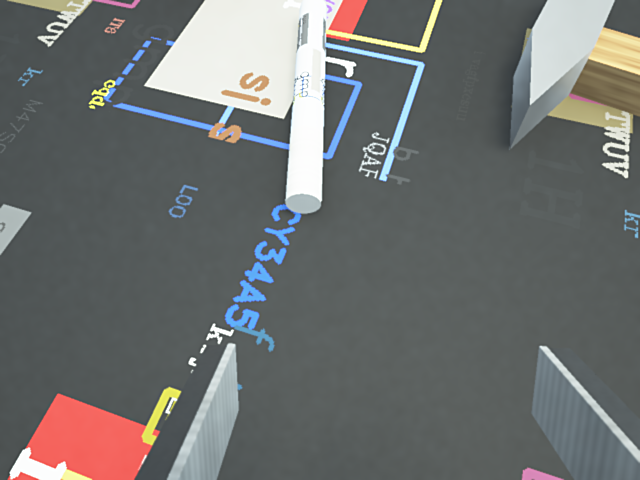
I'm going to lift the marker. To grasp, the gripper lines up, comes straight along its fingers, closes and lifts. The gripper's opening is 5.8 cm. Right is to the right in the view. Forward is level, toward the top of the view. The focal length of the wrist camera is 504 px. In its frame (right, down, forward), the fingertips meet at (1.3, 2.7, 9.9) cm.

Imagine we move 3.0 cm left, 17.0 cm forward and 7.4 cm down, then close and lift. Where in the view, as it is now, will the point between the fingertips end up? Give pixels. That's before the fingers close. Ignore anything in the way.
(288, 73)

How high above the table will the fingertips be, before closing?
2.4 cm

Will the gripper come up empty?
Yes.
